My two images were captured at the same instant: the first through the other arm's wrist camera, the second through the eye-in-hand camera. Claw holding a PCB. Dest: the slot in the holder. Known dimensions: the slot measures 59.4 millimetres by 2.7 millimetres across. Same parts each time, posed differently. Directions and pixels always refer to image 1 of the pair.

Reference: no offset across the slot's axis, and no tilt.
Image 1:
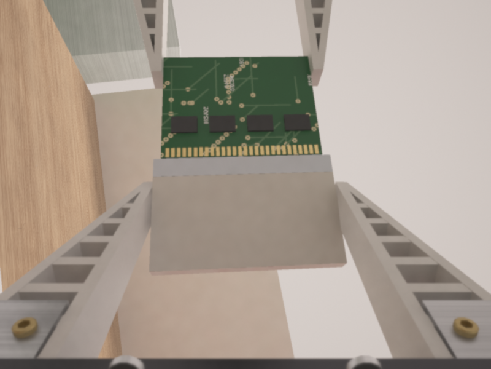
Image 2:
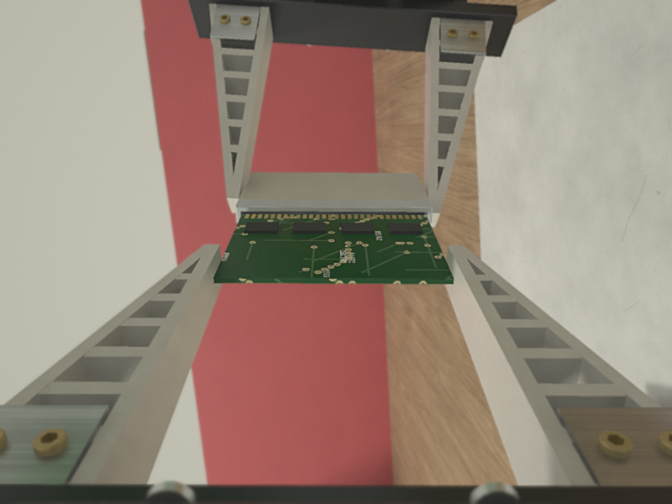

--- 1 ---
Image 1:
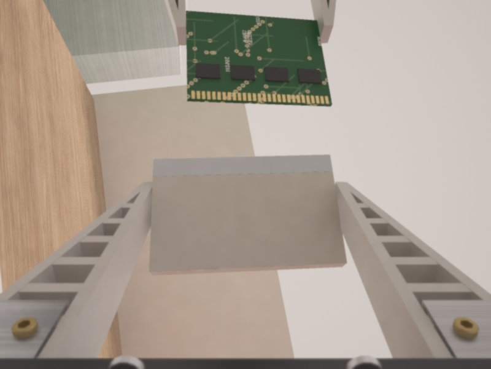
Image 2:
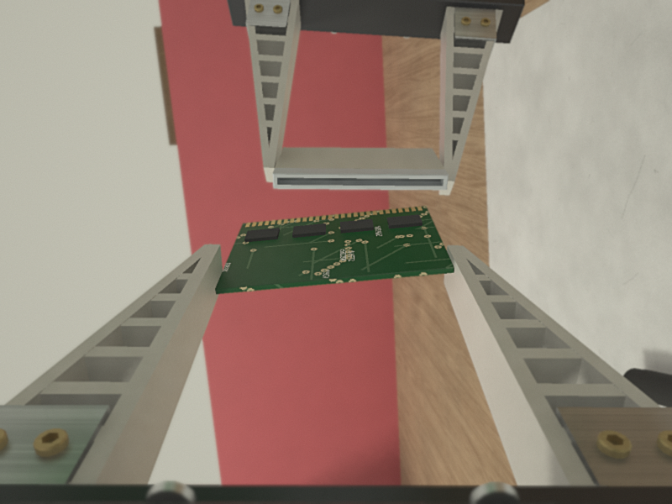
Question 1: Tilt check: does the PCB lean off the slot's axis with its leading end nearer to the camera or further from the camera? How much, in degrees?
0 degrees
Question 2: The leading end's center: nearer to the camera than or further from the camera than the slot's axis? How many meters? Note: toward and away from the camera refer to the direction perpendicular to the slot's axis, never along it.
further, 0.004 m
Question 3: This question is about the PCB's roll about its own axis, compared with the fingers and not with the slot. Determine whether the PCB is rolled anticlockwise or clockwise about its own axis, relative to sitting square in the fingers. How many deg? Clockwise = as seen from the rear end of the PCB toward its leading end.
anticlockwise, 6 degrees
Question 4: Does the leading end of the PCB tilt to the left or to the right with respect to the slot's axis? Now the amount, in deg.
right, 1 degree

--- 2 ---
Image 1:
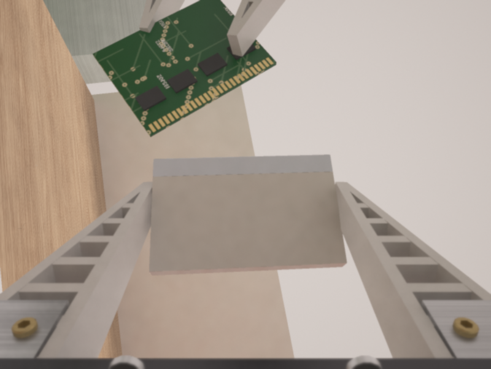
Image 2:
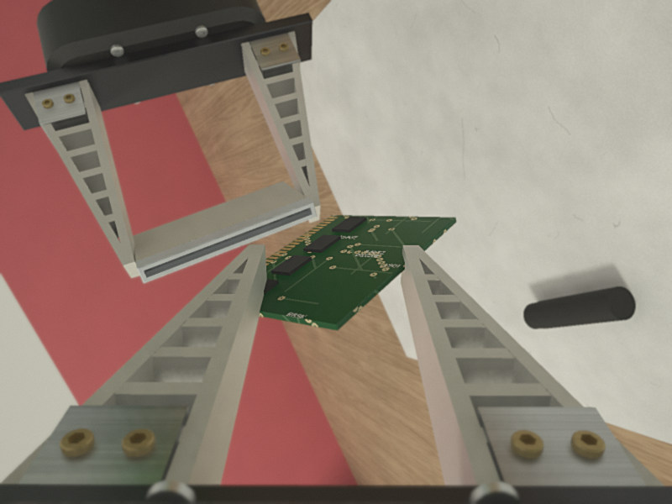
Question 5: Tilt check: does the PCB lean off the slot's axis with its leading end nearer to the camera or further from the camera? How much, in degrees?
further, 1 degree
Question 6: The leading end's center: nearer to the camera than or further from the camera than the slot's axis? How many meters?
0.000 m
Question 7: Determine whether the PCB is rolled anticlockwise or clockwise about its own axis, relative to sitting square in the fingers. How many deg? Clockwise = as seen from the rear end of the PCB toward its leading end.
anticlockwise, 22 degrees
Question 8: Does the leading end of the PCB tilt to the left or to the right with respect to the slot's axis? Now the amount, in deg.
right, 32 degrees
